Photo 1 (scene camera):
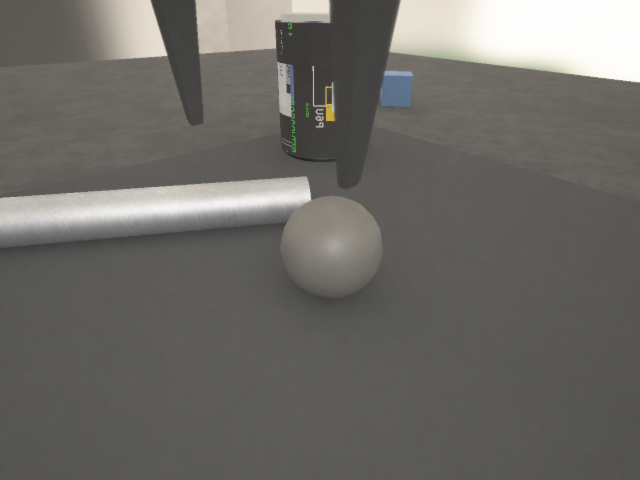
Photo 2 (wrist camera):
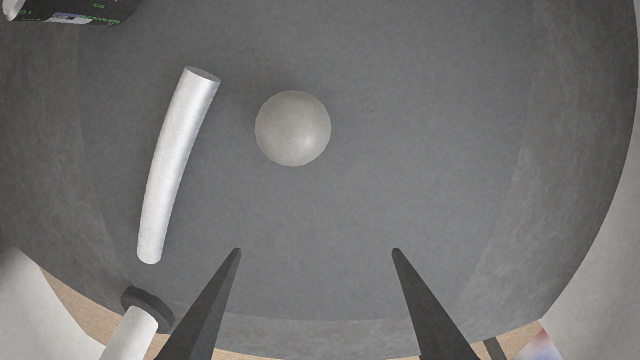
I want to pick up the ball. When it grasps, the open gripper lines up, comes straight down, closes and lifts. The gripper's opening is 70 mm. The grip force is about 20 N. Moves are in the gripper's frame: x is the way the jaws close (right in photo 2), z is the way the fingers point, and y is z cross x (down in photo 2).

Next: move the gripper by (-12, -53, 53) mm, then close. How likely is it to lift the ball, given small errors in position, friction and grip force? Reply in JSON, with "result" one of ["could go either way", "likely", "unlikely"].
{"result": "could go either way"}

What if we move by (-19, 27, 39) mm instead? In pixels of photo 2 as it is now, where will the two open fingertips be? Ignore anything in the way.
(235, 244) and (341, 246)

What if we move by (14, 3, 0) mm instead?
(271, 257) and (418, 254)
